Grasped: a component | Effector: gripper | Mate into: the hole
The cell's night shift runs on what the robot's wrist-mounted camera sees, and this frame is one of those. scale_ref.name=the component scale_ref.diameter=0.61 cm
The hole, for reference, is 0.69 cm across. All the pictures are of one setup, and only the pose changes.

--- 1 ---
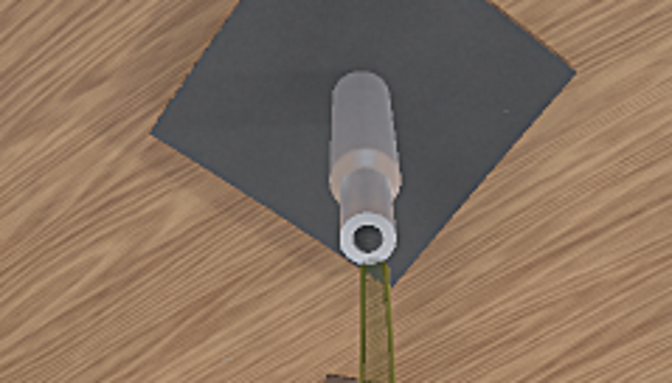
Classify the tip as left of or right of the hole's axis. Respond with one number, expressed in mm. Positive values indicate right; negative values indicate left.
1

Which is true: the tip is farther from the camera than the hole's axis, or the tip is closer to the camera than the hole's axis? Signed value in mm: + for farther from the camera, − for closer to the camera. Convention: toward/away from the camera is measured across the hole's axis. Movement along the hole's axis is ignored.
-1

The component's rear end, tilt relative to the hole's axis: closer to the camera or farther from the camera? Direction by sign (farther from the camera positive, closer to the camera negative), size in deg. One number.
-5

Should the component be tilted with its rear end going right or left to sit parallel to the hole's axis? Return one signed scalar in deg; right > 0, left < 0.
1

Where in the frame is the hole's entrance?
[367, 238]

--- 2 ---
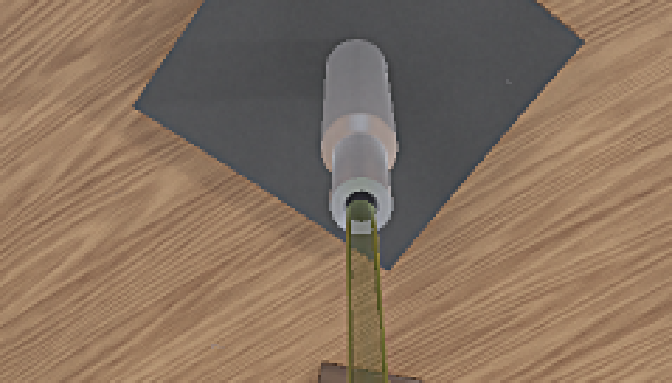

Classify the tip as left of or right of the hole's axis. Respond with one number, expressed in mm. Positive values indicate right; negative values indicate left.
0

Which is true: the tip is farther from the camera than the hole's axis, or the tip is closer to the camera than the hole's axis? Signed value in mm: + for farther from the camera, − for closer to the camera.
0

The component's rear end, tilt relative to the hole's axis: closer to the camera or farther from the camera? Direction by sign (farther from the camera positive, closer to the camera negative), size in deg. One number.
0

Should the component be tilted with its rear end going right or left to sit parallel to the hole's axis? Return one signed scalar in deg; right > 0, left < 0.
0

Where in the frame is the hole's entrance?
[361, 206]
